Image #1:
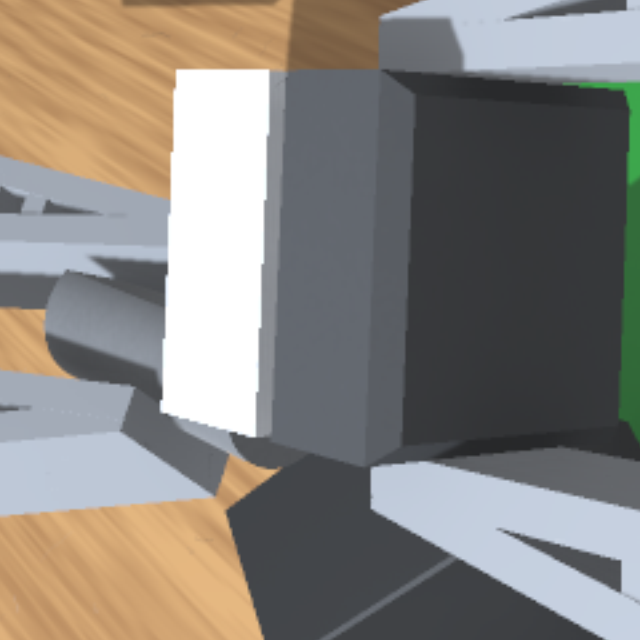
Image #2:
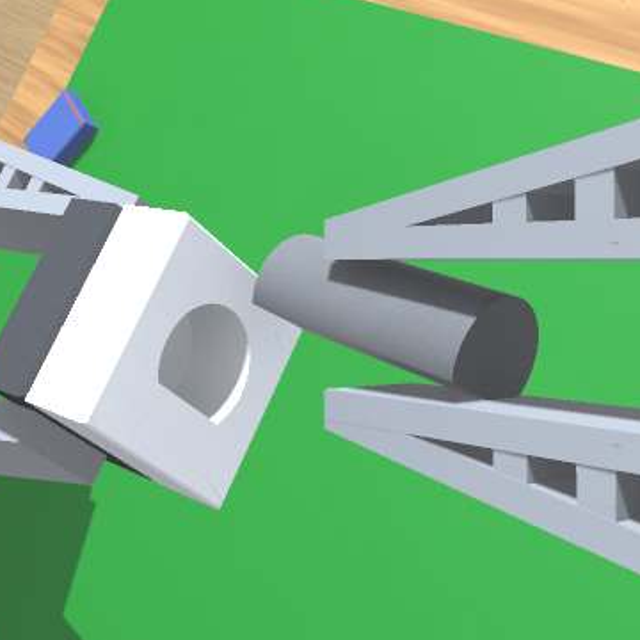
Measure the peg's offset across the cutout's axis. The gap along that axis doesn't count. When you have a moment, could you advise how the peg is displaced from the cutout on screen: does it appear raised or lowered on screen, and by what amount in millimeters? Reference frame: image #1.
Lowered, 14 mm
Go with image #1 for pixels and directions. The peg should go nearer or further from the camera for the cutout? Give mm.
Nearer, 6 mm.
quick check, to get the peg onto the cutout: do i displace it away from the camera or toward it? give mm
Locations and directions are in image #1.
toward the camera, 6 mm
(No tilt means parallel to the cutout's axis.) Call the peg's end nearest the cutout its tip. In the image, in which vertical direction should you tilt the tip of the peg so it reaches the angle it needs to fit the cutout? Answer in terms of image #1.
Up
